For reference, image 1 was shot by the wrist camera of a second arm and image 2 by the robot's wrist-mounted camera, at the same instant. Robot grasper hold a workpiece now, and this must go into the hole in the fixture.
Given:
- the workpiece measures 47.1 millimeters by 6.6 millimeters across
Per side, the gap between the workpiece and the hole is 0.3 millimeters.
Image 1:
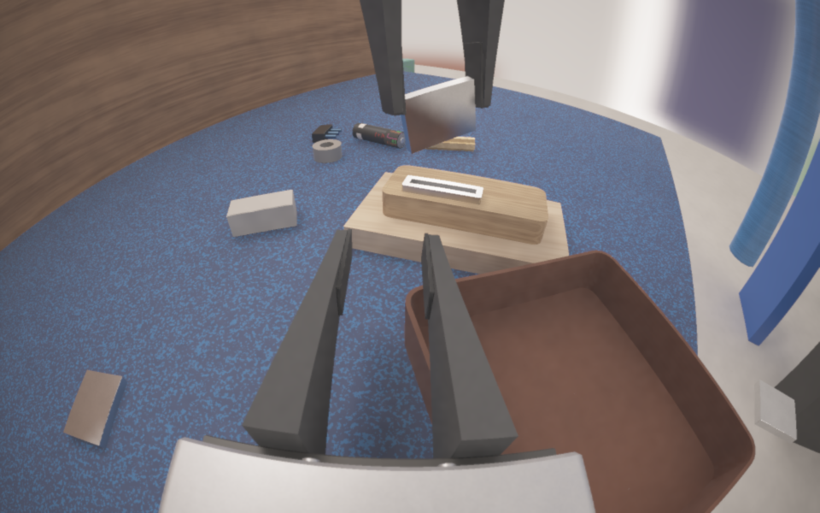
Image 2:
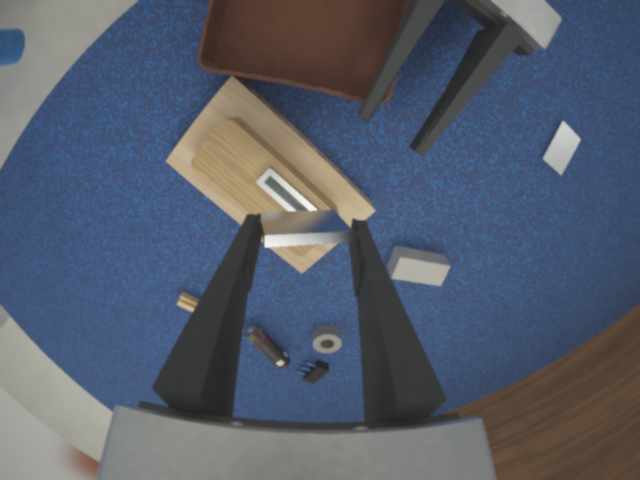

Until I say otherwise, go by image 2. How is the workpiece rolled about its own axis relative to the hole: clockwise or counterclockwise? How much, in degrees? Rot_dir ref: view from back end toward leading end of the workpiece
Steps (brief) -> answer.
Across its leading end, its midline runs from (259, 217) to (333, 214)
Matched to the hole, that would run from (268, 192) to (323, 237)
So it's rolled about 41° counterclockwise
Answer: 41° counterclockwise
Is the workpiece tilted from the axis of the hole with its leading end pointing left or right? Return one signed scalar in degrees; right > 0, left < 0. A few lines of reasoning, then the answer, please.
Leading end at (297, 215)
30 mm back along its center line: (307, 234)
If it were straight, that would be at (294, 239)
The difference has a component of 12.2 px right
At about 1.87 px/mm, that's 12.2 / 1.87 = 6.5 mm
Its back end leans asin(6.5 / 30) = 13° that way, so its leading end points left
Answer: -13
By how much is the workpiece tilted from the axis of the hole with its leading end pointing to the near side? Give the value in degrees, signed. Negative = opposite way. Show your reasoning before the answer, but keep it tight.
Leading end at (297, 215)
30 mm back along its center line: (307, 234)
If it were straight, that would be at (294, 239)
The difference has a component of 6.3 px to the near side
At about 1.64 px/mm, that's 6.3 / 1.64 = 3.8 mm
Its back end leans asin(3.8 / 30) = 7° that way, so its leading end points to the far side
Answer: -7
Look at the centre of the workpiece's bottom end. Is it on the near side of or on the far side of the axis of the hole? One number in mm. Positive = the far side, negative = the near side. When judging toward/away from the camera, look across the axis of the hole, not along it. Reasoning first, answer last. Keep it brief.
Image 2: leading end at (297, 215), hole at (290, 200)
Image 1: leading end at (442, 139), hole at (442, 185)
Let g be the gap along the axis, d the offset away from image 2's camera, and s the offset to the right in image 2
s ≈ 6.0 mm
In image 2 it looks 8.7 mm out along the axis: 0.39 g + 0.92 d - 0.03 s = 8.7
In image 1 it looks 29.7 mm out along the axis: 0.88 g + 0.42 d - 0.2 s = 29.7
Solving: g = 38.2 mm, d = -6.6 mm
Answer: -6.6
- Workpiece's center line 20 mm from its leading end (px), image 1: (439, 111)
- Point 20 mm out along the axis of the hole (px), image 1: (445, 160)
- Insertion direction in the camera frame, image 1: [-0.02, 0.77, 0.64]
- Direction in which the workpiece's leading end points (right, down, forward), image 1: [0.14, 0.62, 0.77]
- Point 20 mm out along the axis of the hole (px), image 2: (288, 211)
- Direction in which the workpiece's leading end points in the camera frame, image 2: [-0.27, -0.39, 0.88]
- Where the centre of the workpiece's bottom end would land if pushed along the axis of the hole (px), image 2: (300, 193)
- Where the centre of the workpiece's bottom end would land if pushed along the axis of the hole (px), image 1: (438, 191)
